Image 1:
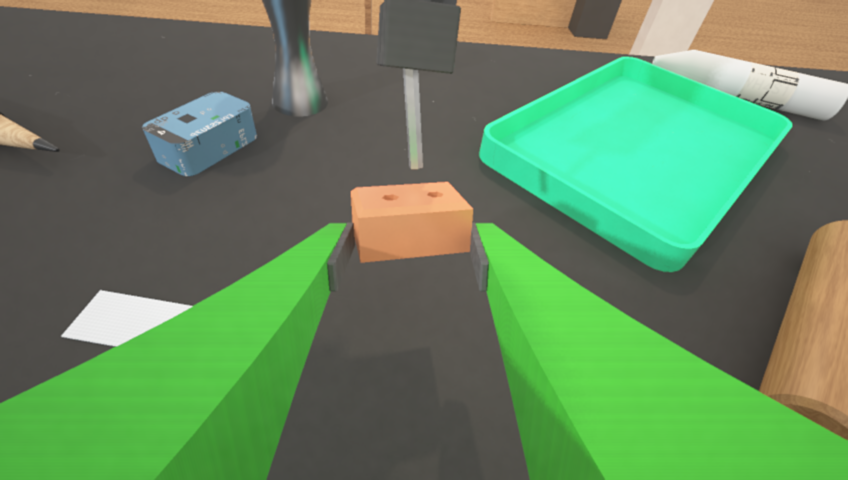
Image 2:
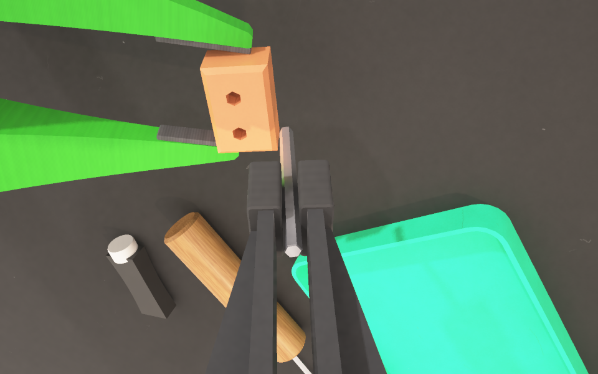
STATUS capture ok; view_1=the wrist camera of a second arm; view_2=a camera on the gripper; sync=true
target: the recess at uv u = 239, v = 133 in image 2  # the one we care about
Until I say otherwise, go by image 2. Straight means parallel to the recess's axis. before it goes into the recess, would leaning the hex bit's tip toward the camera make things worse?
no
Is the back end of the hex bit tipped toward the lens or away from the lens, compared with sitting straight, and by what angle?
Toward the lens, 3.9°
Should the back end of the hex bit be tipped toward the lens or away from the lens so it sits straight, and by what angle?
Away from the lens, 3.9°
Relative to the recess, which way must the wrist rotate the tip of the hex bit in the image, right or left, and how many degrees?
Right, 3.4 degrees
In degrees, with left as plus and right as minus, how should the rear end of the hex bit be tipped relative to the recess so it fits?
+3.4°
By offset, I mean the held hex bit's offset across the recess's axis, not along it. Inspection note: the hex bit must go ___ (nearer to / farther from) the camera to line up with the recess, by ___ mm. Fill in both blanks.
Farther from, 6 mm
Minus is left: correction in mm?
-16 mm
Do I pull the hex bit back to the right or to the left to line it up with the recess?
left
